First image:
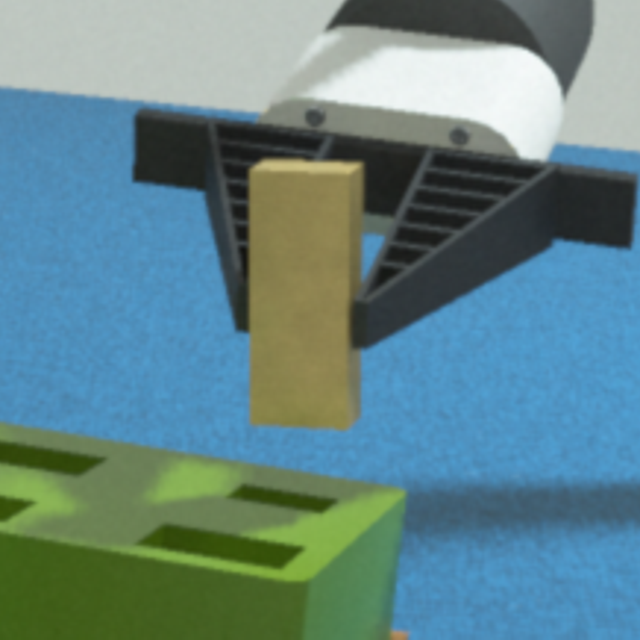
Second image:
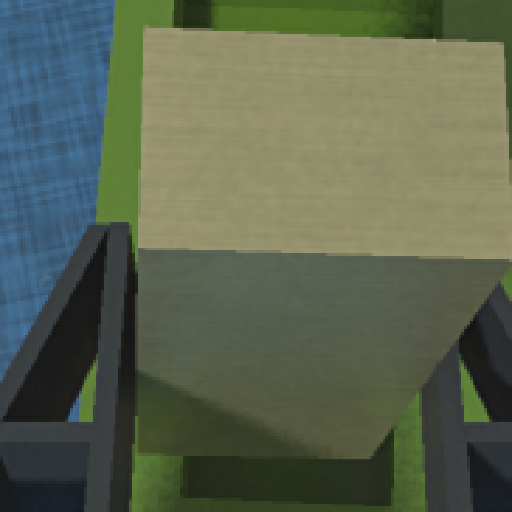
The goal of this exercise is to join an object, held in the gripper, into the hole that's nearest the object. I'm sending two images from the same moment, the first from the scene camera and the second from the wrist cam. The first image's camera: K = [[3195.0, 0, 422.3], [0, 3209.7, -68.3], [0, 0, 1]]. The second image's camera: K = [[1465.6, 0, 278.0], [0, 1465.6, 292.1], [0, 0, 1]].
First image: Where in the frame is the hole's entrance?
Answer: (282, 498)

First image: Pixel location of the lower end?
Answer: (305, 420)

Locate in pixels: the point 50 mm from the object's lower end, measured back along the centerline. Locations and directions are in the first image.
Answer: (306, 182)

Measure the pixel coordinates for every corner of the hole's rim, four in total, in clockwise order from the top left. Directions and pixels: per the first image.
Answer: (224, 497), (243, 483), (339, 499), (322, 514)

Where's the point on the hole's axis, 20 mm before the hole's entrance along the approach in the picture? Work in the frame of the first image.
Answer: (292, 404)

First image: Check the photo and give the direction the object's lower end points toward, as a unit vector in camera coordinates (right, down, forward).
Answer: [-0.01, 1.00, 0.08]

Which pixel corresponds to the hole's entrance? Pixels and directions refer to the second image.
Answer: (289, 433)

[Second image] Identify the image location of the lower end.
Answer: (253, 383)

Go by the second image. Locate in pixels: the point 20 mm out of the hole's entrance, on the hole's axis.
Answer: (290, 390)

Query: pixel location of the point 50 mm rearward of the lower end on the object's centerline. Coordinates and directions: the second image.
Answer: (320, 164)

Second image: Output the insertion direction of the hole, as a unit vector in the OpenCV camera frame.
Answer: [0.00, 0.29, 0.96]

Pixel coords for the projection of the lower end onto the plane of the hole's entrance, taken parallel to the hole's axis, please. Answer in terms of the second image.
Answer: (256, 422)

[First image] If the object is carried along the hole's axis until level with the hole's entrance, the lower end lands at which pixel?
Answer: (296, 502)

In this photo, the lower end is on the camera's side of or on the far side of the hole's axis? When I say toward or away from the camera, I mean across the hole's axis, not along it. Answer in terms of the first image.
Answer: Camera's side

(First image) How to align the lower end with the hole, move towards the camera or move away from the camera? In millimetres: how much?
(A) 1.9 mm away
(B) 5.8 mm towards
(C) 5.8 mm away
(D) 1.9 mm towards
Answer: A

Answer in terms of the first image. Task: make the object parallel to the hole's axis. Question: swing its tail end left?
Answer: No

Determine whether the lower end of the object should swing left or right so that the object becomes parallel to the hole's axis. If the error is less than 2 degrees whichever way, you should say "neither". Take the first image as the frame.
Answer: Left

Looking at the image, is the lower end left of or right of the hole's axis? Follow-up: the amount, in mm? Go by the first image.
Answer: Right, 3.0 mm

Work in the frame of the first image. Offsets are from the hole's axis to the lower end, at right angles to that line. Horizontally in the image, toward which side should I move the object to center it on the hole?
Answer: The left.

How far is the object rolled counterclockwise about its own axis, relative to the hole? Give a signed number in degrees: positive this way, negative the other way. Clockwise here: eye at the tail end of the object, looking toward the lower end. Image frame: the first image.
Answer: 3
